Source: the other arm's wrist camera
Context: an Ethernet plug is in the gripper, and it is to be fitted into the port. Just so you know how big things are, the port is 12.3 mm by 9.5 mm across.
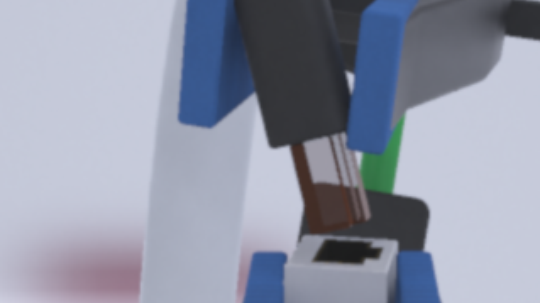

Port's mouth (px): (343, 251)
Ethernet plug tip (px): (336, 226)
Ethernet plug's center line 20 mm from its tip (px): (308, 109)
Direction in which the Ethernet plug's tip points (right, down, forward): [0.23, 0.97, 0.06]
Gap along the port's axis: 5.6 mm
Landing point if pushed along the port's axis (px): (336, 259)
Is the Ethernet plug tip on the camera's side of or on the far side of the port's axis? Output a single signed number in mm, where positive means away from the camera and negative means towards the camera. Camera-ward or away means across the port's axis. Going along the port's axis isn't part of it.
-4.3
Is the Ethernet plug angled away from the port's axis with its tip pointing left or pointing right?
Right
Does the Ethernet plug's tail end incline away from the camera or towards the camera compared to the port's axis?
Away
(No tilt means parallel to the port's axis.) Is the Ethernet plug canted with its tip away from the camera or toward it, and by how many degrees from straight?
Tip toward the camera, 9.8°
